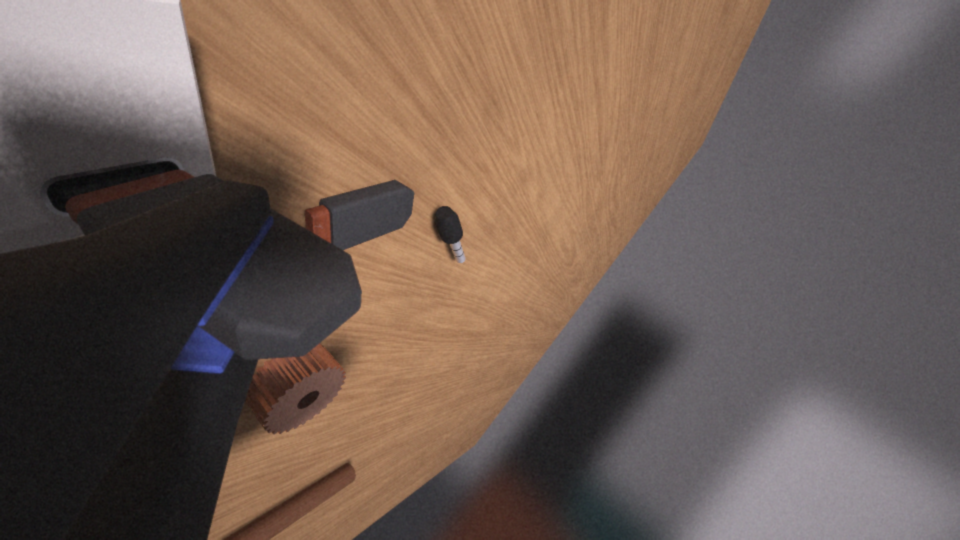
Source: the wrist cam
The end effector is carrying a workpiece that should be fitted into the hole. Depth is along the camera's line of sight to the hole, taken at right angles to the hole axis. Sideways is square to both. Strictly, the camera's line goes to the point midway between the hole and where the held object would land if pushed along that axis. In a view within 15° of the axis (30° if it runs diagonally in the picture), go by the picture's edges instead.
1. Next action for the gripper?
Roll the workpiece 2 deg clockwise, as seen from its tail end. Then slide it straight in.
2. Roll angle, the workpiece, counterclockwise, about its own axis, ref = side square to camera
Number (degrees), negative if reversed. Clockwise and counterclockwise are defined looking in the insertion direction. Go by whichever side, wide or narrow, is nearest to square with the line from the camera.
-30
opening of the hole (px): (122, 185)
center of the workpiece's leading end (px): (135, 194)
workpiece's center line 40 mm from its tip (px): (303, 302)
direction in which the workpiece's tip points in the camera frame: [-0.86, -0.47, 0.20]
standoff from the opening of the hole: 0.0041 m
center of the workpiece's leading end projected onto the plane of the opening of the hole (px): (121, 185)
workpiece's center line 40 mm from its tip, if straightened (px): (295, 306)
